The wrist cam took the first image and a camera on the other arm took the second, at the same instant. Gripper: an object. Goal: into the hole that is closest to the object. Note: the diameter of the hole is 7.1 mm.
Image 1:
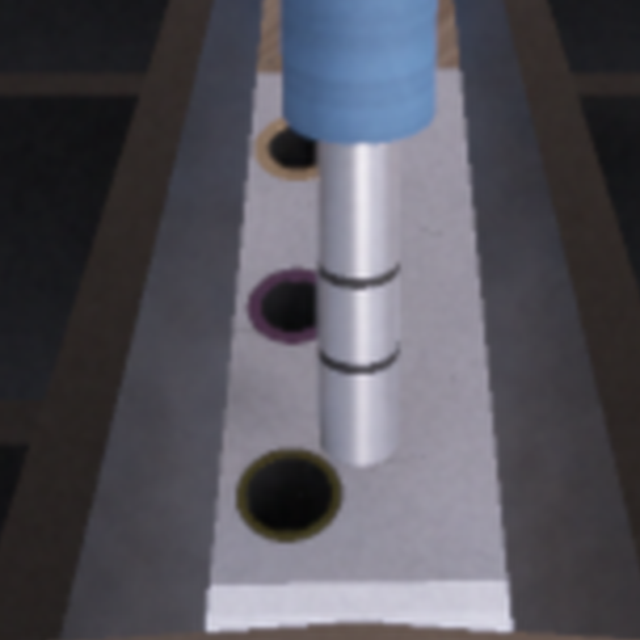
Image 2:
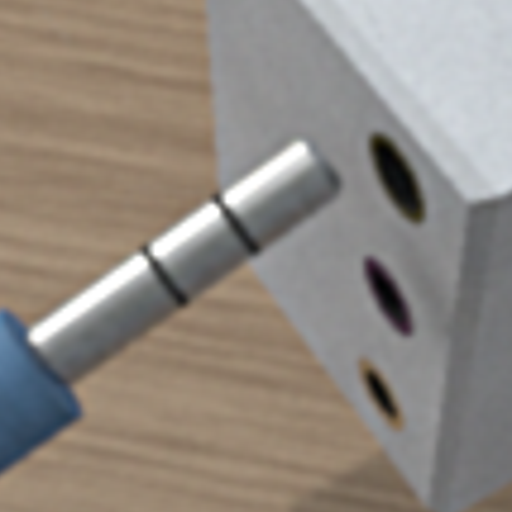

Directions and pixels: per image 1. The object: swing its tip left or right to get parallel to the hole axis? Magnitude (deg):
right, 2°

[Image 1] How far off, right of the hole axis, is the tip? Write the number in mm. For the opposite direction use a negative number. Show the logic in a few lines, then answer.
Tip at (358, 450), hole at (289, 494)
Gap along the axis ≈ 3.4 mm
Pushed straight in, it lands at (359, 475)
Its miss has a component of 71.2 px right
Scale that way ≈ 12.37 px/mm
Offset = 71.2 / 12.37 = 5.8 mm
=> 5.8

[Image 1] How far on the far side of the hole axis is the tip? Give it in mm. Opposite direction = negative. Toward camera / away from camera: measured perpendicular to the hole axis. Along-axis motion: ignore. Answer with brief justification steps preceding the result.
Image 1: tip at (358, 450), hole at (289, 494)
Image 2: tip at (327, 160), hole at (397, 178)
Let g be the gap along the axis, d the offset away from image 1's camera, and s the offset to the right in image 1
s ≈ 5.8 mm
In image 1 it looks 2.8 mm out along the axis: 0.56 g + 0.82 d - 0.02 s = 2.8
In image 2 it looks 4.6 mm out along the axis: 0.94 g + 0.3 d + 0.19 s = 4.6
Solving: g = 3.3 mm, d = 1.3 mm
=> 1.3

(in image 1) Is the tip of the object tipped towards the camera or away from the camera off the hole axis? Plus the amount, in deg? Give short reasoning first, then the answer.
If it were straight, the object would be seen about 35° from end-on
It's seen about 55° from end-on
Its back end leans 55 - 35 = 20° away from the camera, so its tip points towards the camera
=> towards, 20°
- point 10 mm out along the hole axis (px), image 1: (283, 417)
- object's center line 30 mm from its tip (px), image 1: (358, 110)
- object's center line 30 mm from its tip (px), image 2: (42, 363)
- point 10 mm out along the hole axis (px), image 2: (296, 229)
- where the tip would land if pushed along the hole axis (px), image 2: (360, 144)

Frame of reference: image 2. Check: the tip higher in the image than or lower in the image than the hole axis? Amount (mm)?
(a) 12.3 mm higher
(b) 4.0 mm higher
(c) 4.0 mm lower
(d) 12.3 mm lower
b

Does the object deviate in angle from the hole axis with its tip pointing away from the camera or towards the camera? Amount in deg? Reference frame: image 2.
towards, 17°

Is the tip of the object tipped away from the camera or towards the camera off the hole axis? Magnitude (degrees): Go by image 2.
towards, 17°
